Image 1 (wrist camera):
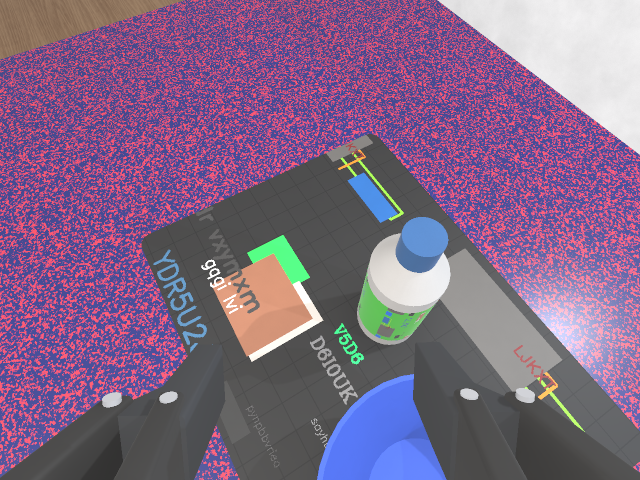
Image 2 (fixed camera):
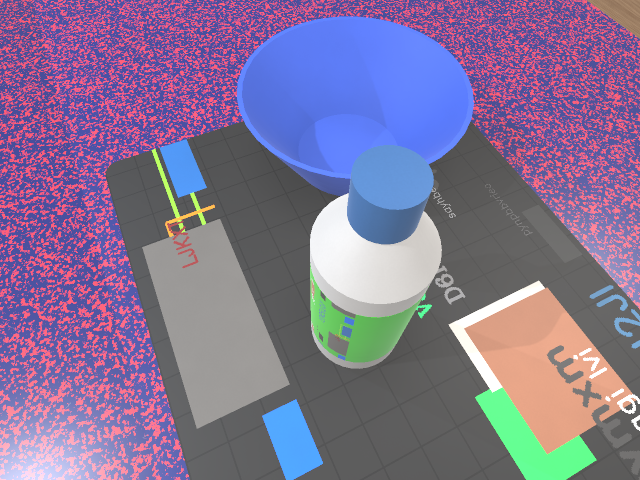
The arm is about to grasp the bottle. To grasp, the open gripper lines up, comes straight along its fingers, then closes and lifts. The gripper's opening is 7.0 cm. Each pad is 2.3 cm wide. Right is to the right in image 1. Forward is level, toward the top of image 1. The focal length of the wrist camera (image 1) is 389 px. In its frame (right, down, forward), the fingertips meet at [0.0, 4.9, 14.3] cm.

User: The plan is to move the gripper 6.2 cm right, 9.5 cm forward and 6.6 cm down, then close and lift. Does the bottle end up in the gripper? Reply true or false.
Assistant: true

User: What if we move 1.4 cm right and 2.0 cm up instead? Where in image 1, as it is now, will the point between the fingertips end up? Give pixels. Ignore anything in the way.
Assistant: [361, 361]

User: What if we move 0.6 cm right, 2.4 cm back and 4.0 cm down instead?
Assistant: [332, 448]

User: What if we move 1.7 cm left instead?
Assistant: [272, 372]

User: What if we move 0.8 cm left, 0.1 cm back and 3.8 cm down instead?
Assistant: [301, 390]
